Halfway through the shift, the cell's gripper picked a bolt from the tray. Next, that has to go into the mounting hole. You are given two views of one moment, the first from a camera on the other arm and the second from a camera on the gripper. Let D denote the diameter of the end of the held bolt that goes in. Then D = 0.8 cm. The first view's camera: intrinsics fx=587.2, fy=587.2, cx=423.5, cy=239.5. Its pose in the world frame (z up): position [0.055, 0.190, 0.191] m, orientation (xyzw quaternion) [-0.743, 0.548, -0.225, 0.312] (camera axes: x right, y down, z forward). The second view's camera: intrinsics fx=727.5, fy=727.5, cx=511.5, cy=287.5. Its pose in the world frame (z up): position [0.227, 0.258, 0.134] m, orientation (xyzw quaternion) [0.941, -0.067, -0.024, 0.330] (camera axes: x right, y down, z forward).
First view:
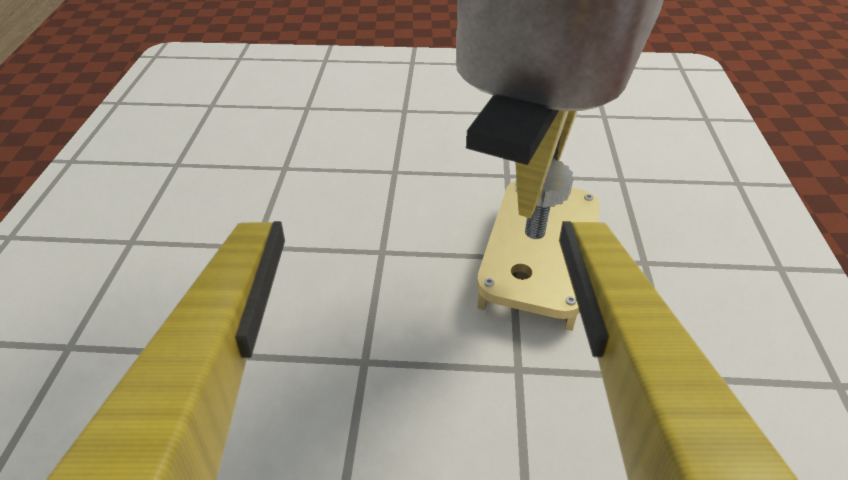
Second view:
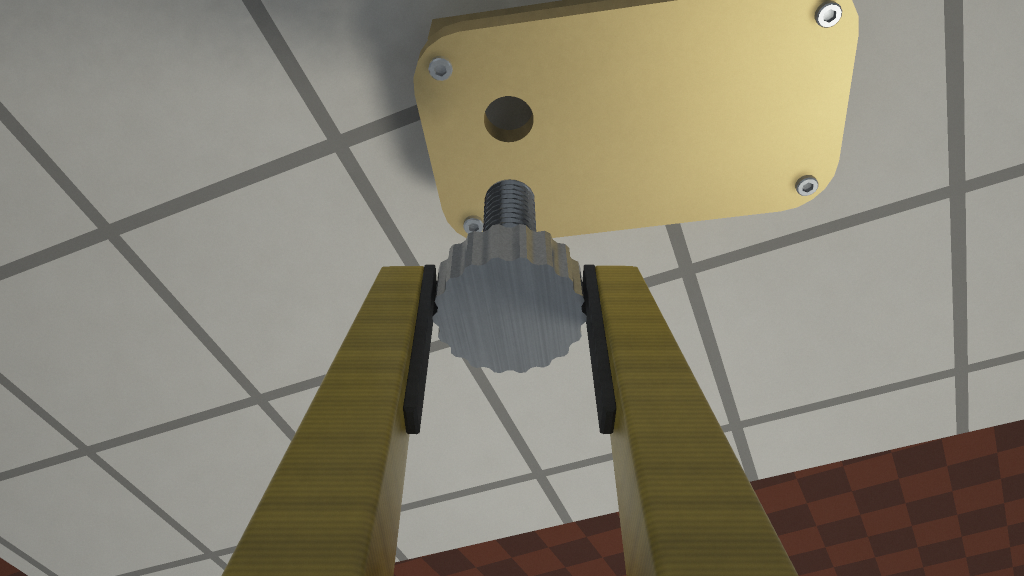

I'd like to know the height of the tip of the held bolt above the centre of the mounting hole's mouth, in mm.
22.6 mm

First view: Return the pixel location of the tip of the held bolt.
(534, 232)

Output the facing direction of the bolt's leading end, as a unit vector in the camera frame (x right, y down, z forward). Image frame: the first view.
[0.01, 0.71, 0.70]

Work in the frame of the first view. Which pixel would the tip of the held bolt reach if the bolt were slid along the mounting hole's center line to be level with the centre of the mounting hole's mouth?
(527, 273)

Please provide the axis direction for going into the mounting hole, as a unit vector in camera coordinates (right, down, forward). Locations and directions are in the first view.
[0.01, 0.71, 0.70]

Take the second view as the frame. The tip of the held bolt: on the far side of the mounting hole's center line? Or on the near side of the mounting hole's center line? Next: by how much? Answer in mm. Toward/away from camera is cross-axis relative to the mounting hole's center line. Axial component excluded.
far side, 2.6 mm

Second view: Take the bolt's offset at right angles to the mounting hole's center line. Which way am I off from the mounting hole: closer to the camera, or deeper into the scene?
Deeper into the scene.

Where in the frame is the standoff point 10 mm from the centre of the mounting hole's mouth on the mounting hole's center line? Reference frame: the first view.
(524, 254)

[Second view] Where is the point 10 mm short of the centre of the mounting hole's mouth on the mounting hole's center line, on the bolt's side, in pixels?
(508, 146)

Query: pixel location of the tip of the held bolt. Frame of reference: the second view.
(509, 200)

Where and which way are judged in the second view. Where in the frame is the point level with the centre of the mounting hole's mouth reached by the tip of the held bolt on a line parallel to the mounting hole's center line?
(509, 133)

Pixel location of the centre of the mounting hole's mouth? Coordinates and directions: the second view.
(508, 119)

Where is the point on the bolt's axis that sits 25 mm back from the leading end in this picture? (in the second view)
(509, 303)

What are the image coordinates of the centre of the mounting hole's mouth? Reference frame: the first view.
(521, 271)

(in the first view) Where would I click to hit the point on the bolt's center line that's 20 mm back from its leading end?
(542, 191)

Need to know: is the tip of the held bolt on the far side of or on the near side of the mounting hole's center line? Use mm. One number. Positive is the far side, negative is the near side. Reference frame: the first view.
-0.3
